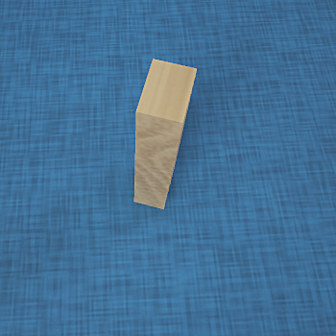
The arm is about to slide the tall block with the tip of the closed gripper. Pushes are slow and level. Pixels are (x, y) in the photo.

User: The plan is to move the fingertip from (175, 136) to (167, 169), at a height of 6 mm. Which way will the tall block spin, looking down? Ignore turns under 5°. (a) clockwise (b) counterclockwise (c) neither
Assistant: a
